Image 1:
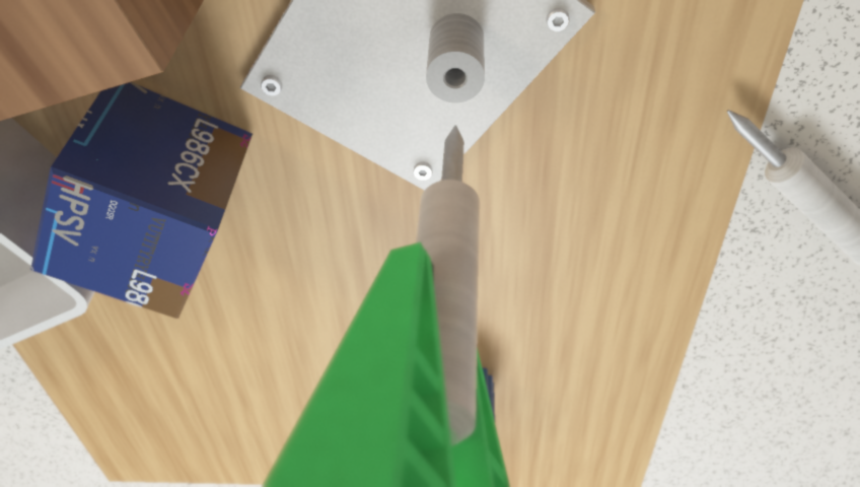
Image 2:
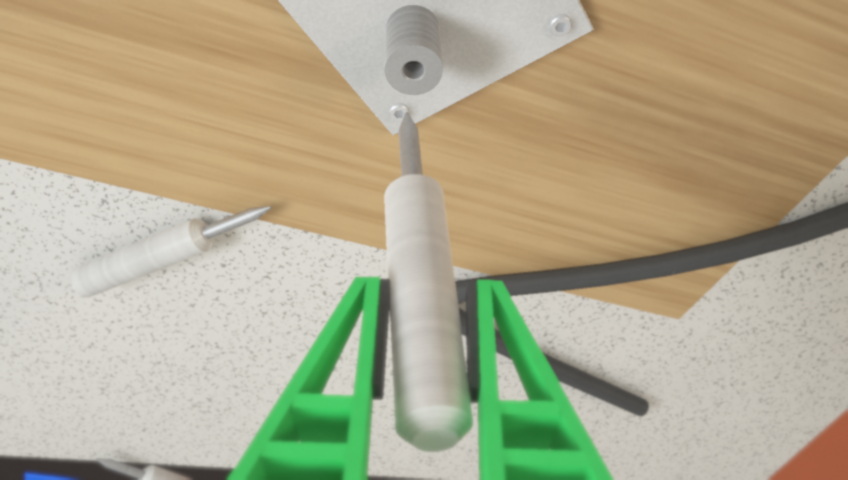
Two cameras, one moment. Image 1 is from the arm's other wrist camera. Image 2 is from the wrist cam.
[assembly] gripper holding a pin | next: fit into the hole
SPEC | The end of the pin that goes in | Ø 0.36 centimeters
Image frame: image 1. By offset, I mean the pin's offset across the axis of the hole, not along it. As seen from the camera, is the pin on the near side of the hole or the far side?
far
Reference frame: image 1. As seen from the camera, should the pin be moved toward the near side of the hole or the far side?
near
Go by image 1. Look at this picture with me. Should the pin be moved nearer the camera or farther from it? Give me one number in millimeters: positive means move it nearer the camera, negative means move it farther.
+1.4 mm
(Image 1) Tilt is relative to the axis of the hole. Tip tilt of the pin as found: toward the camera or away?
As found, the tip is tilted 2° away from the camera.
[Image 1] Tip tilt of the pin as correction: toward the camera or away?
As correction, the tip should be tilted 2° toward the camera.
